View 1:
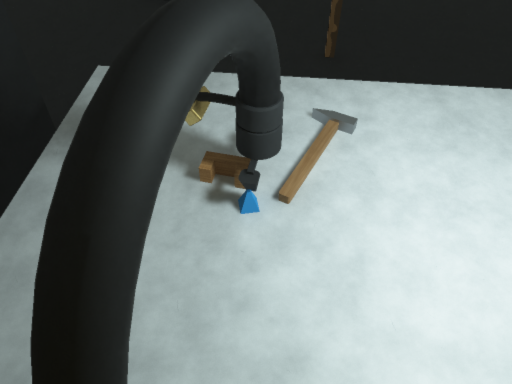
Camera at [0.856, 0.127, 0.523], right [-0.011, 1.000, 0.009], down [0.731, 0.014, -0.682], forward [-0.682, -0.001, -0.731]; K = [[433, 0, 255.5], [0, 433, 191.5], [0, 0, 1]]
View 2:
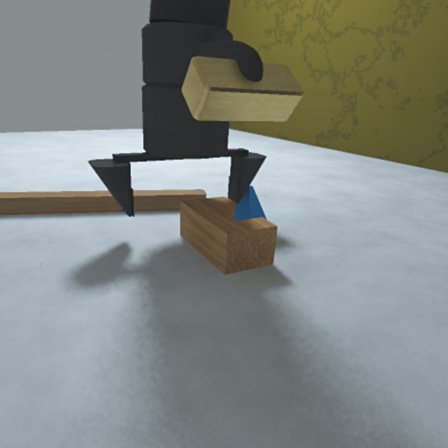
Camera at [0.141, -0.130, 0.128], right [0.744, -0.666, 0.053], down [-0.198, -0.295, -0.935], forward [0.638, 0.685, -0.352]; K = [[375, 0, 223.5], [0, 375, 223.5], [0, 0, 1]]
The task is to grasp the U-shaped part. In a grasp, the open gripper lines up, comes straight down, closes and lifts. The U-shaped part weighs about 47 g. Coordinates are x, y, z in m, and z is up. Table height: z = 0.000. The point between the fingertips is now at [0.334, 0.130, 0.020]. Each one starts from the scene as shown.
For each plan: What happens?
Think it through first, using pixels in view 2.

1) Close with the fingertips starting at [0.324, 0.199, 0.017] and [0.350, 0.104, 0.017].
Open fingertips: [136, 194] and [216, 215]
Their height above the table: 0.017 m
Way in: a finger hits the U-shaped part at [212, 202].
Answer: A finger hits the U-shaped part on the way in.

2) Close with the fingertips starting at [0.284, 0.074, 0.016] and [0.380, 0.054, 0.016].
Open fingertips: [175, 245] and [282, 226]
Their height above the table: 0.016 m
Way in: clear.
The fingers overlap it by 0.015 m from their tips.
Width at the pads: 0.042 m
Once gripped, the pads press on it head-on.
Weight: about 47 g
Center of mass: [220, 231], 0.015 m horizontally from the middle of where it's gripped
The pads can hold that.
Answer: It's held firmly, and lifts cleanly.

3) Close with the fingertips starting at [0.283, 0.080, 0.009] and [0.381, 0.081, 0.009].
Open fingertips: [169, 252] and [259, 225]
Their height above the table: 0.009 m
Way in: clear.
The fingers overlap it by 0.022 m from their tips.
Width at the pads: 0.043 m
Once gripped, the pads press on it head-on.
Weight: about 47 g
Center of mass: [220, 231], 0.007 m horizontally from the middle of where it's gripped
The pads can hold that.
Answer: It's held firmly, and lifts cleanly.

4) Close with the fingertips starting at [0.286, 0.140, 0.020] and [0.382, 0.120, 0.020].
Open fingertips: [131, 214] and [231, 201]
Their height above the table: 0.020 m
Way in: clear.
Between the pads: nothing. They close 0.004 m to the side of it.
Answer: The fingers miss it, and close on air.

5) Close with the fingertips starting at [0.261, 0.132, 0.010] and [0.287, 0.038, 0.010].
Open fingertips: [108, 235] and [210, 271]
Their height above the table: 0.010 m
Way in: clear.
Between the pads: nothing. They close 0.010 m to the side of it.
Answer: The fingers miss it, and close on air.

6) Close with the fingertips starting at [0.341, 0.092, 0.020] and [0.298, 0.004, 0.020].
Open fingertips: [217, 218] and [259, 272]
Their height above the table: 0.020 m
Way in: a finger hits the U-shaped part at [212, 206].
Answer: A finger hits the U-shaped part on the way in.
